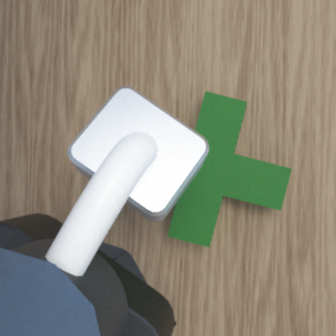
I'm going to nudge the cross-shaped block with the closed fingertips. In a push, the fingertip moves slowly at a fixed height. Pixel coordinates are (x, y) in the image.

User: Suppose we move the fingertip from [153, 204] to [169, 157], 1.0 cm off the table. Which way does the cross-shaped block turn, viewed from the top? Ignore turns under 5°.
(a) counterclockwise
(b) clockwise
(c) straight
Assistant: b

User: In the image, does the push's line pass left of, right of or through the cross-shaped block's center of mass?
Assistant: Left of it

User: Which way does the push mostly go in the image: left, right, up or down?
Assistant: up
